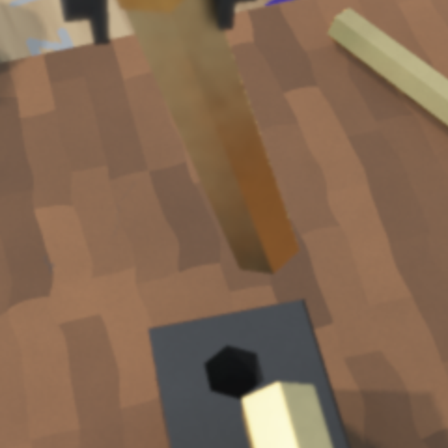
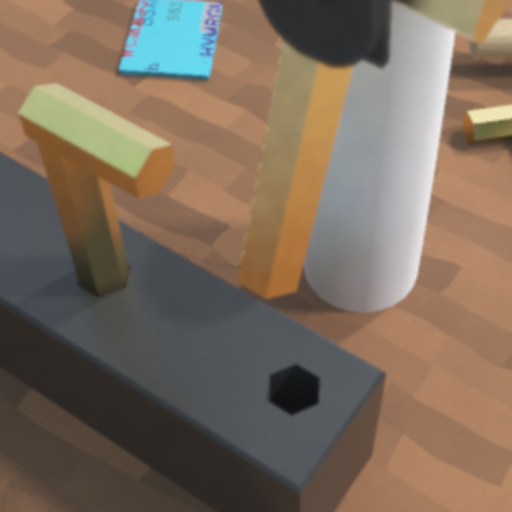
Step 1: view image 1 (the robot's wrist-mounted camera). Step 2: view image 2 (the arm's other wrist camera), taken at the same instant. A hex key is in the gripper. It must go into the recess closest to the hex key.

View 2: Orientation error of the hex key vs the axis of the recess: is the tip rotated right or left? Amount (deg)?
left, 10°
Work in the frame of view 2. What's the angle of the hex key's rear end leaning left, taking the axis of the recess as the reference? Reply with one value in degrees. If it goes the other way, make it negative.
-10
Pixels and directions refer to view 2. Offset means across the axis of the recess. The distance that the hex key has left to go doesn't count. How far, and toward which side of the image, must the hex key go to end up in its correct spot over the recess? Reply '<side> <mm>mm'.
right 3.9mm
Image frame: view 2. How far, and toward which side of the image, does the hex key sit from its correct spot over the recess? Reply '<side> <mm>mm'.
left 3.9mm
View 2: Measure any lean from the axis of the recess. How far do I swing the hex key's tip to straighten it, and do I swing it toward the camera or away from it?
9°, away from the camera
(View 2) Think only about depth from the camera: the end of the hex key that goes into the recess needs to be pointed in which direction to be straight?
Away from the camera
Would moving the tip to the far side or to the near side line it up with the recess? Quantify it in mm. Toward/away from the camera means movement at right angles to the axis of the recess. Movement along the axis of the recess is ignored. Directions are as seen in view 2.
far side, 2.5 mm
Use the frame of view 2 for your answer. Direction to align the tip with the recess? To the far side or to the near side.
far side
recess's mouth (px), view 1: x=233, y=371
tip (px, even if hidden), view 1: x=266, y=248
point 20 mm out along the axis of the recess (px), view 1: x=232, y=305
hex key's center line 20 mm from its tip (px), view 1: x=227, y=150
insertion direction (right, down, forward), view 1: [0.08, 0.57, 0.82]
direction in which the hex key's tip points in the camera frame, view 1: [0.30, 0.55, 0.78]
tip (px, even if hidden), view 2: x=267, y=277
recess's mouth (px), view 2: x=293, y=389
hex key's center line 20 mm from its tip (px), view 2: x=293, y=162
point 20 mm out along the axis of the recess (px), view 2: x=295, y=323
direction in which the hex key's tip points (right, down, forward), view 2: [-0.22, 0.73, 0.65]
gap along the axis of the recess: 35.3 mm
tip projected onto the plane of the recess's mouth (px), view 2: x=270, y=402
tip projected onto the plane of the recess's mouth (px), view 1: x=262, y=376
